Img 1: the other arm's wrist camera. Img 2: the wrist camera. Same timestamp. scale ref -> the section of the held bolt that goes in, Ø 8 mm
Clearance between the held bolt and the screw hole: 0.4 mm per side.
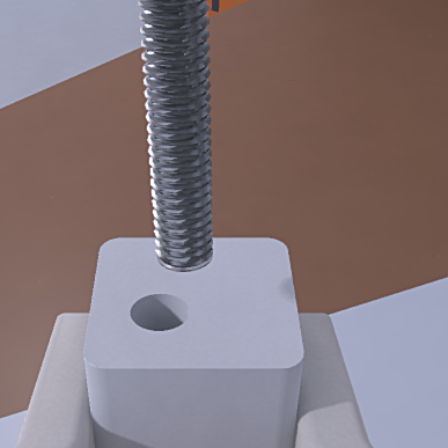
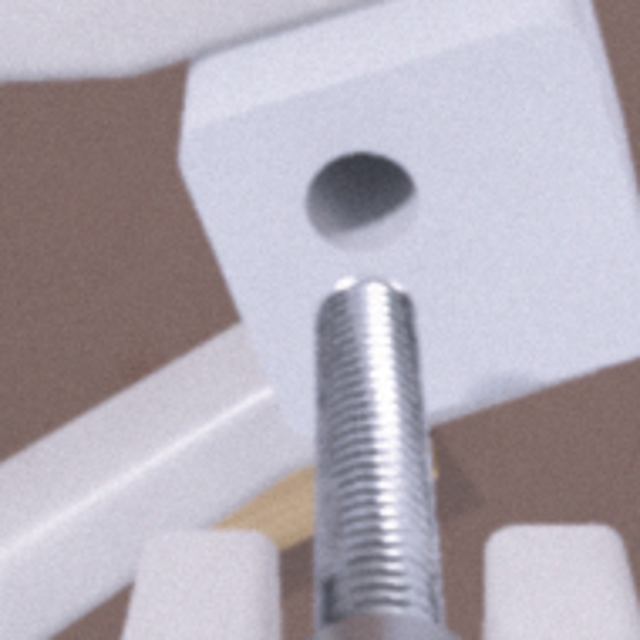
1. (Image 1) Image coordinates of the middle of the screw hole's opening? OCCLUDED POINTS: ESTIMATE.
[159, 311]
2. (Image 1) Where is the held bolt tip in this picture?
[185, 257]
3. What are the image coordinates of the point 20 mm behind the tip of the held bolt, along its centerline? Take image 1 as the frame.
[178, 119]
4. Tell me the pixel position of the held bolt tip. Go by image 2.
[366, 318]
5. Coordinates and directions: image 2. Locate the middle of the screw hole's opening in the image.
[362, 202]
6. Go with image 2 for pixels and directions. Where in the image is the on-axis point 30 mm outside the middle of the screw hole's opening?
[365, 425]
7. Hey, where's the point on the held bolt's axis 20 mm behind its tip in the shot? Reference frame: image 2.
[372, 468]
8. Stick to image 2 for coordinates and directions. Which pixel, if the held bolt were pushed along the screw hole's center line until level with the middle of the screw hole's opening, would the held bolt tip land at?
[365, 247]
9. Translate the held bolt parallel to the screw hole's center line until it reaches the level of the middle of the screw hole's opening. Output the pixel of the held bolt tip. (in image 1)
[185, 316]
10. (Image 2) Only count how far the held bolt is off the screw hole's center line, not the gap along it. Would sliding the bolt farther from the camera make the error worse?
Yes
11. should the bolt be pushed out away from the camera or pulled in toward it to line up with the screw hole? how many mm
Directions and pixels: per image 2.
pulled in toward the camera, 3.9 mm
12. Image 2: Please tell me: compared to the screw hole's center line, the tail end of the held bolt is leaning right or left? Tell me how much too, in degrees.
0.7° right
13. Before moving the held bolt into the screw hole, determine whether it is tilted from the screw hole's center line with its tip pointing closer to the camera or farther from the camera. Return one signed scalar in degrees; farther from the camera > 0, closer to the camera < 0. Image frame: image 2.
+2.0
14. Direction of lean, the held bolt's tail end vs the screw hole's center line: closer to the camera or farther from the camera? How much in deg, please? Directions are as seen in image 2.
2.0° closer
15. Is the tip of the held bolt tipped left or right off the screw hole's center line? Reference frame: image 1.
Right
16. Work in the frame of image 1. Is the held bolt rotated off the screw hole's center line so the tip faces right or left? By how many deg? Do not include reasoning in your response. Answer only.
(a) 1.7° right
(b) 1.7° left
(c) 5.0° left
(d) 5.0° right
a
